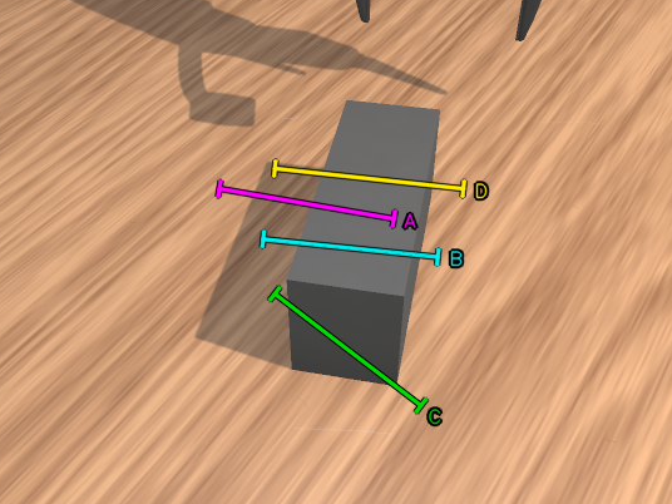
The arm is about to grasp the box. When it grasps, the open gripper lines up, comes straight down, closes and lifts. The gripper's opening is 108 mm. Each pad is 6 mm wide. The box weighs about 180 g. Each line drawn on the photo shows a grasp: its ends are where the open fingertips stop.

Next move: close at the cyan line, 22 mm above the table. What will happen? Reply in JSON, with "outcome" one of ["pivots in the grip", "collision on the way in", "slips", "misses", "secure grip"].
{"outcome": "secure grip"}
